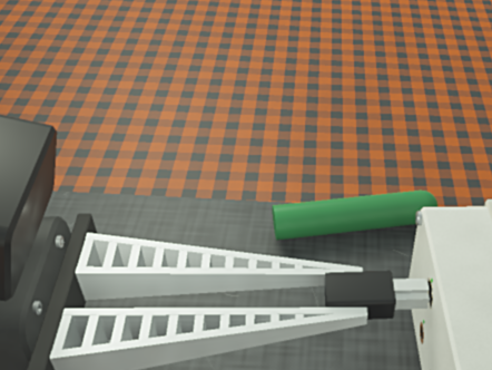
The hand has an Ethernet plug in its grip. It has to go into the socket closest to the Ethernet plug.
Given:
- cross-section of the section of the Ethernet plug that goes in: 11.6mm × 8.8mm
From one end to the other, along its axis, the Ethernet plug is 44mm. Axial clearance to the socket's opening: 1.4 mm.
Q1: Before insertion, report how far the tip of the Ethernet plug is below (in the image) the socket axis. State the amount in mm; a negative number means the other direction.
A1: 0.0

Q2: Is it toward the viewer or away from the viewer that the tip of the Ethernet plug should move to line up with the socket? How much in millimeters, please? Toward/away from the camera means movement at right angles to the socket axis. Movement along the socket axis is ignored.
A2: Hard to tell from this view: probably between 6.0 mm toward and 5.0 mm away. A closer look or another angle would help.

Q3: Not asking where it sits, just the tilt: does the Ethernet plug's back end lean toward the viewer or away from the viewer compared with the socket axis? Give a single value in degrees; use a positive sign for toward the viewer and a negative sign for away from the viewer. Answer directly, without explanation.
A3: 0.0
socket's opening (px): (429, 293)
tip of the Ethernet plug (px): (426, 293)
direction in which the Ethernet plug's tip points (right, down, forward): [0.99, -0.02, 0.15]
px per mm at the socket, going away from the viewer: 0.5
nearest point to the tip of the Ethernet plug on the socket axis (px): (426, 293)
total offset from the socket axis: 0.0 mm
